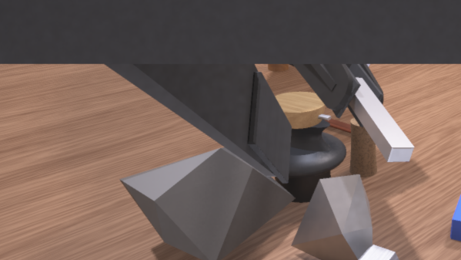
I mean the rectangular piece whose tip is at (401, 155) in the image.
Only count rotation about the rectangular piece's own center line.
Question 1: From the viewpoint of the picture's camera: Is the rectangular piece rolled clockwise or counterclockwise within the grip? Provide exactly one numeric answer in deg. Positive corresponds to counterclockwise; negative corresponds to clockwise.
20
